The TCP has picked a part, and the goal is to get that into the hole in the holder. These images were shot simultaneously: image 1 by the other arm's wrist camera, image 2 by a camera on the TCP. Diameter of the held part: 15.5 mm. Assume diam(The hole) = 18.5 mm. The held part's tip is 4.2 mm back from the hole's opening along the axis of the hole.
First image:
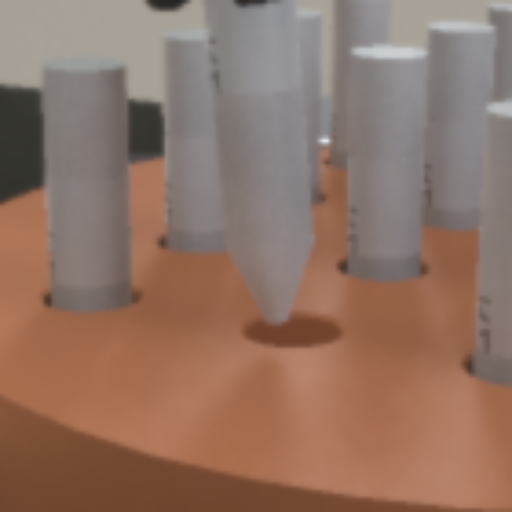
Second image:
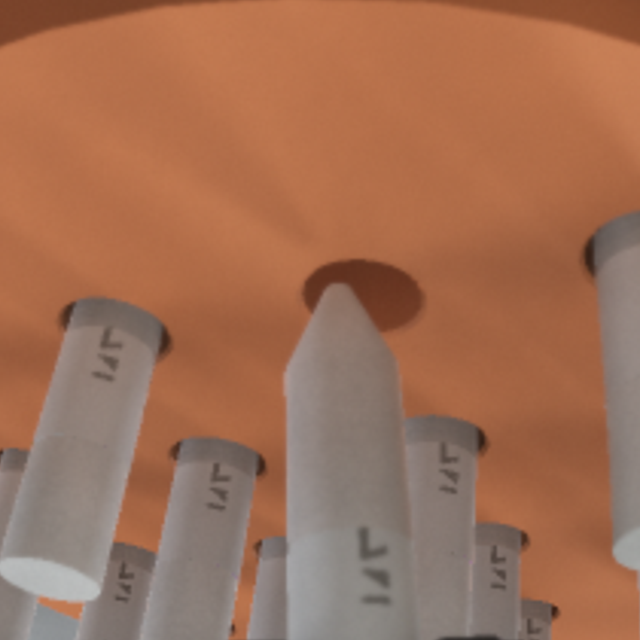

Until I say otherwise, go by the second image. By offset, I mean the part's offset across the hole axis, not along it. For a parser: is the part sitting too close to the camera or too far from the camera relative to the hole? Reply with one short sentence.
It is too close to the camera.

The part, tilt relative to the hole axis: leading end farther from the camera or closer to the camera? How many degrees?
0°

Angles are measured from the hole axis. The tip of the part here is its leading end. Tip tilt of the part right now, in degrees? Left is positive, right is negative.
+8°

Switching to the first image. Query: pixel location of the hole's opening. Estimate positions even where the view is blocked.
(293, 328)

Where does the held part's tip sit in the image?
(276, 320)

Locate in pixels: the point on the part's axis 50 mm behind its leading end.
(252, 38)

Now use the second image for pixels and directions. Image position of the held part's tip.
(338, 291)

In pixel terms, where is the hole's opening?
(361, 301)

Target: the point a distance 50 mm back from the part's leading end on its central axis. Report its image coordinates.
(353, 621)

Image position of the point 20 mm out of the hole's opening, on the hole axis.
(350, 413)

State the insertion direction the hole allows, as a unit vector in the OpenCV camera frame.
[0.15, -0.70, 0.70]

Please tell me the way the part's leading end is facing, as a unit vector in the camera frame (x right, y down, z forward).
[0.01, -0.70, 0.71]

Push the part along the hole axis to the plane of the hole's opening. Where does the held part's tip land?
(340, 269)

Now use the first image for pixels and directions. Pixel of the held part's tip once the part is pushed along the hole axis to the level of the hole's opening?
(276, 343)

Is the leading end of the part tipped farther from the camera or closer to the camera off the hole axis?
closer

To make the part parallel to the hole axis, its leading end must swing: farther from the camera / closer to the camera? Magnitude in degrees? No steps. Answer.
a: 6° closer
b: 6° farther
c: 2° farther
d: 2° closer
b
